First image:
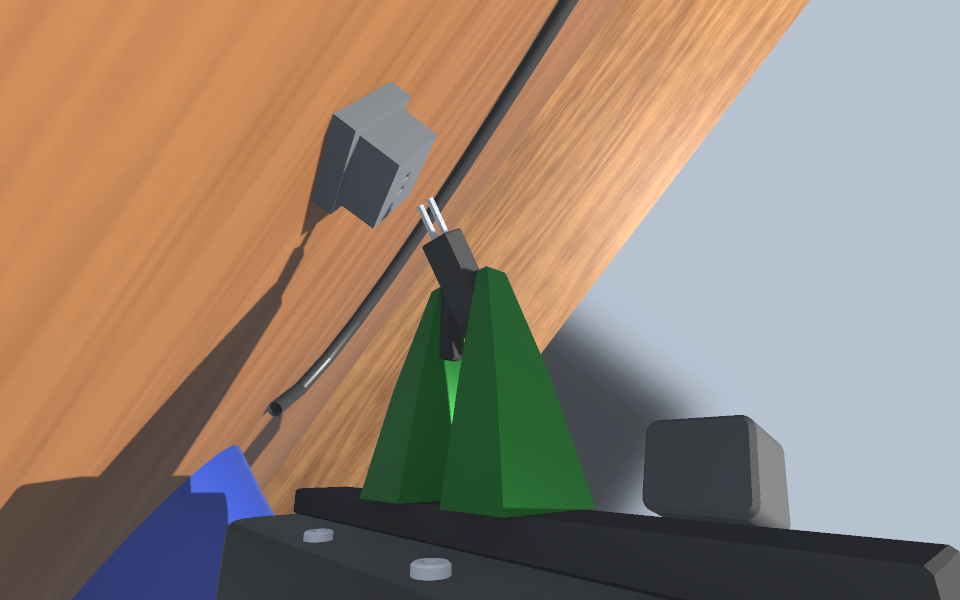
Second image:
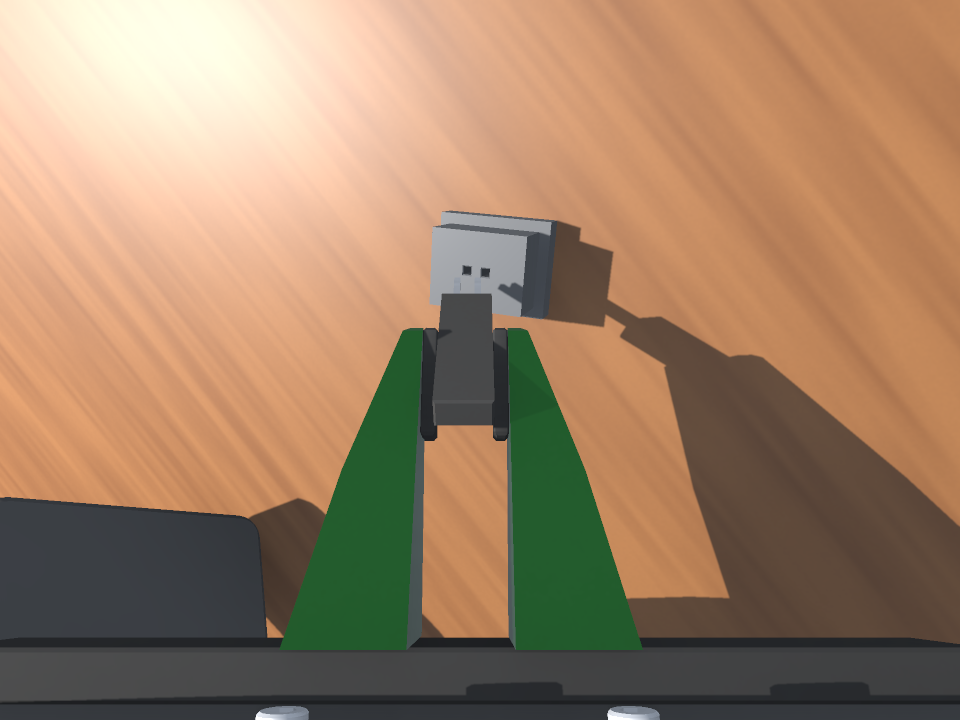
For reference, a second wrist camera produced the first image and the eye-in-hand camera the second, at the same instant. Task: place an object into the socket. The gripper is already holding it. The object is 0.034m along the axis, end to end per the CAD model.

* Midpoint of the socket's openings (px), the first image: [404, 182]
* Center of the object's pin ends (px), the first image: [424, 202]
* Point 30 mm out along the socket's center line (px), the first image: [523, 271]
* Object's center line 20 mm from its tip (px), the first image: [466, 292]
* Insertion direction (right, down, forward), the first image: [-0.80, -0.59, -0.05]
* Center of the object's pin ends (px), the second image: [467, 280]
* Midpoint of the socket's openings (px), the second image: [476, 271]
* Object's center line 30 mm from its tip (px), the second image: [464, 394]
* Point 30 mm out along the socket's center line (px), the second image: [402, 302]
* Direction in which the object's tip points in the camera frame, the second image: [0.00, -0.61, 0.79]
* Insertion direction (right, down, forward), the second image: [0.34, -0.27, 0.90]
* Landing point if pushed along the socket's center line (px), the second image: [478, 275]
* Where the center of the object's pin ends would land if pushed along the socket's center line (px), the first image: [402, 185]
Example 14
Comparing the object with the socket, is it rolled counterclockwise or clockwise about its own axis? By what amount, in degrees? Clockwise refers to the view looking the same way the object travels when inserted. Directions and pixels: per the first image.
0°
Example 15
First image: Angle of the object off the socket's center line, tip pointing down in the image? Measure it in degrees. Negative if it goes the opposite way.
-29
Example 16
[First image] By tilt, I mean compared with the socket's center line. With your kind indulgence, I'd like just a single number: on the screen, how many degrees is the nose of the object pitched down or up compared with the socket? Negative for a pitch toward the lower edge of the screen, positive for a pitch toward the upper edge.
+29°
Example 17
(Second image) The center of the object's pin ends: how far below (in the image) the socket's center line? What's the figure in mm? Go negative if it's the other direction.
1
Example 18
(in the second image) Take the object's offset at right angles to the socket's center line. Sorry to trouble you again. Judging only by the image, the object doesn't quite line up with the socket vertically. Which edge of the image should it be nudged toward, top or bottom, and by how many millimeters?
Top, 1 mm
